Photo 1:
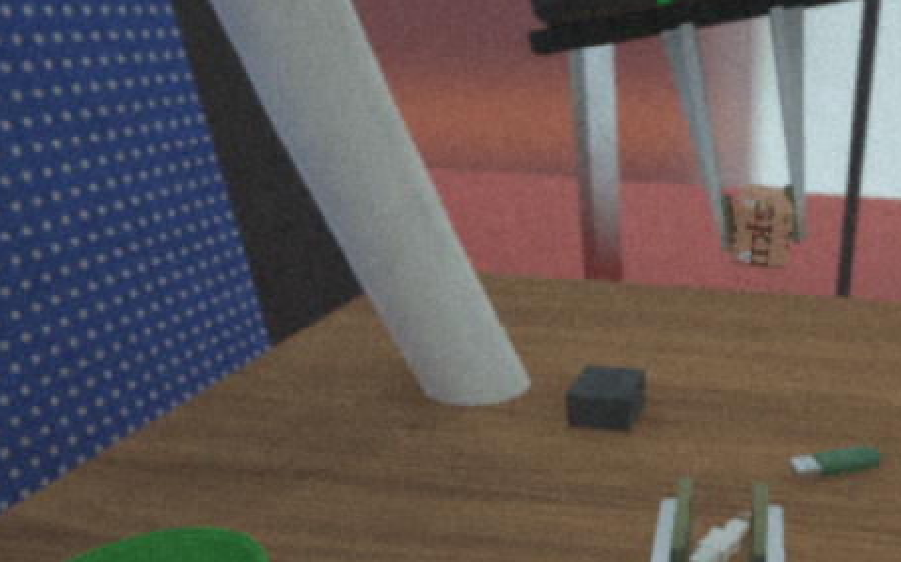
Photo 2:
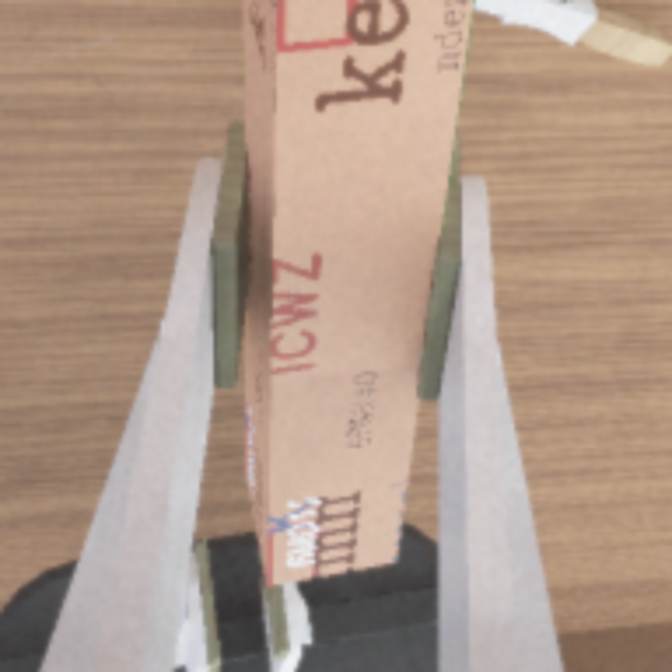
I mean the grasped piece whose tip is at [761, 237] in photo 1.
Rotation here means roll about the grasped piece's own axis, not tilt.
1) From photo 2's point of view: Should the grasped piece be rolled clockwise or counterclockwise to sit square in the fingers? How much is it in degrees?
Clockwise, 15.1°

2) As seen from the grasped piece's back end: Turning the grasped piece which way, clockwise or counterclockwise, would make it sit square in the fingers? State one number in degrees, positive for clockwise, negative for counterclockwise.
+15.1

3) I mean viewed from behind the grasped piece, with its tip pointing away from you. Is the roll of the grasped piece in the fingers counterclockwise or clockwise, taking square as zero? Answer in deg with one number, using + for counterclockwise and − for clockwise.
+15.1
